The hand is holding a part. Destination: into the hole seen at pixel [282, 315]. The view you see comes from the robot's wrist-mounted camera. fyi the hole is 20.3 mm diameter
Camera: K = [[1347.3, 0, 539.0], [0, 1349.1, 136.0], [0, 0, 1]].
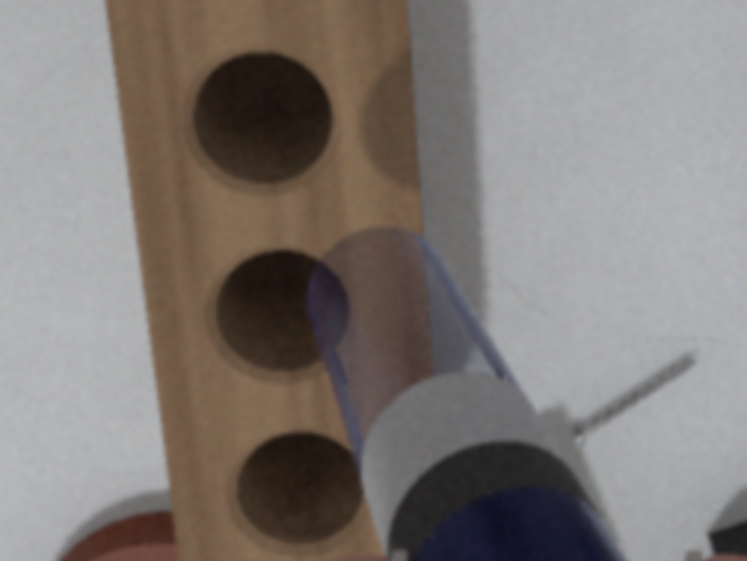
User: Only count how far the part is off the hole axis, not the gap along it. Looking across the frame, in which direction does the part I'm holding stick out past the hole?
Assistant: To the right.

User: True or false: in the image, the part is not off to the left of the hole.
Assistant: True

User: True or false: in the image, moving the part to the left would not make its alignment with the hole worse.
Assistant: True

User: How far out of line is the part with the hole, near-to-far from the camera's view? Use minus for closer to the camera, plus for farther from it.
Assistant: -17.4 mm

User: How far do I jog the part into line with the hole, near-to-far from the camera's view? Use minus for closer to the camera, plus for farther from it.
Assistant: +17.4 mm

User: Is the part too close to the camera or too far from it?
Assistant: Too close

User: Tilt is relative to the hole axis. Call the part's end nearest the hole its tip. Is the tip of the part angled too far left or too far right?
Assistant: Too far left

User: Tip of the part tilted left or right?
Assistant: Left
